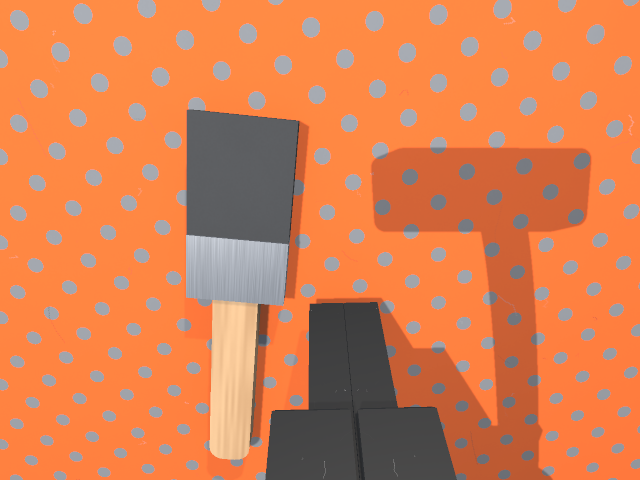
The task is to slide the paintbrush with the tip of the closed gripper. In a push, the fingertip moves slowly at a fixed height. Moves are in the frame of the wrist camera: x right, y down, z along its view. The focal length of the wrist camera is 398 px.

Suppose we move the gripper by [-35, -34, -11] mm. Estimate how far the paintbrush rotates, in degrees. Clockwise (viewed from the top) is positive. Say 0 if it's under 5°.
-16

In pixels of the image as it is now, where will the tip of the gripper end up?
[254, 229]

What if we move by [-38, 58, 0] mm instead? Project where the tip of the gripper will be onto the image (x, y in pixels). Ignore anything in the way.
[251, 449]

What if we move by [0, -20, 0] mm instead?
[343, 261]

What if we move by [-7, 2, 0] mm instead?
[326, 314]

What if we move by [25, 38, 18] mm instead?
[395, 385]
